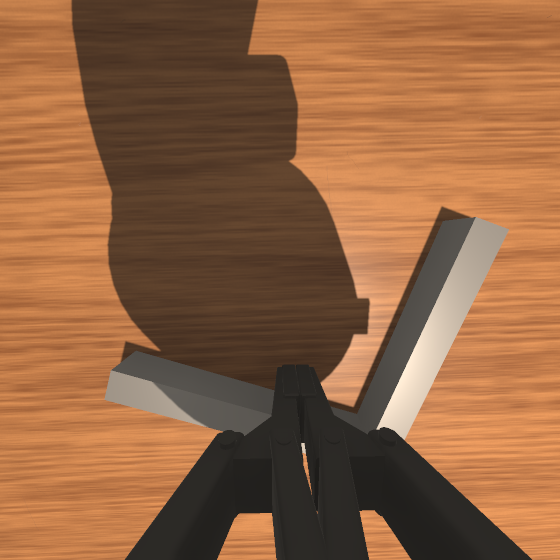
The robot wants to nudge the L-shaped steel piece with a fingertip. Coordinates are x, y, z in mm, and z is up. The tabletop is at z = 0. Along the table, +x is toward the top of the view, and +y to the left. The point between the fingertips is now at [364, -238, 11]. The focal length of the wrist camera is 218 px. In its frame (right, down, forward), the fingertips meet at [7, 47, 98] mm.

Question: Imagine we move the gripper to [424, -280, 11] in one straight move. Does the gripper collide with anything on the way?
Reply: No.
